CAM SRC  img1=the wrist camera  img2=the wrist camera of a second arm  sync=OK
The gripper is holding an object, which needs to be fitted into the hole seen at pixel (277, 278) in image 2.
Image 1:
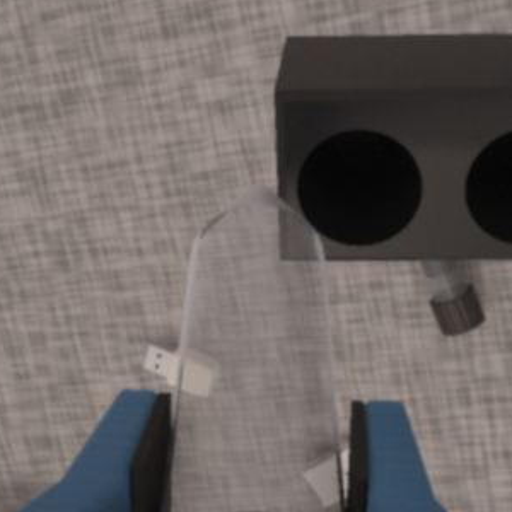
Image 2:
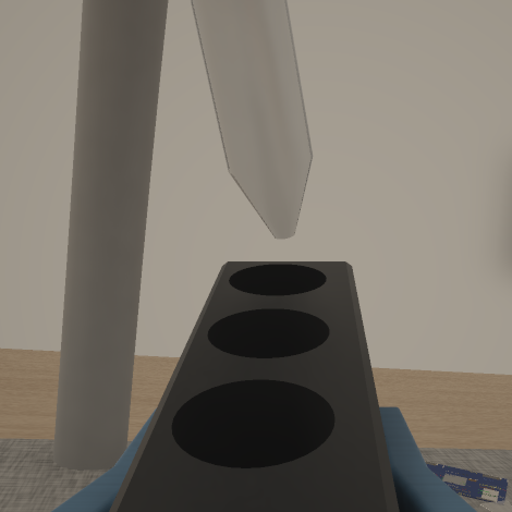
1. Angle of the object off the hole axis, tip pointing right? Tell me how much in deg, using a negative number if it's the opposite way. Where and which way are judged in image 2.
10

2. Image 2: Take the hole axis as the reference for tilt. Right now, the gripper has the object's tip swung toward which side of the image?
Right

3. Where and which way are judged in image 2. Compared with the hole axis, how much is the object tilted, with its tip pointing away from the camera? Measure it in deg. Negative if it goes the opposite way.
3

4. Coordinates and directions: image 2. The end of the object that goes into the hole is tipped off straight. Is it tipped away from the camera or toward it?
away

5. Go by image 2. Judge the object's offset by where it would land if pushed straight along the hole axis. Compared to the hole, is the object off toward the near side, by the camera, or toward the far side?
Toward the far side, 19 mm.
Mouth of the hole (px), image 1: (359, 189)
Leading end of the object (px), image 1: (258, 197)
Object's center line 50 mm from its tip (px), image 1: (255, 383)
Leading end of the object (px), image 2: (284, 235)
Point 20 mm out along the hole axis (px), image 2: (276, 199)
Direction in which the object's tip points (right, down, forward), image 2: [0.16, 0.91, 0.37]
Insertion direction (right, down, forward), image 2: [0.00, 0.95, 0.32]
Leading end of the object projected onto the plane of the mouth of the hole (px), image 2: (285, 256)
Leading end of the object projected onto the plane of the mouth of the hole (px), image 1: (261, 185)
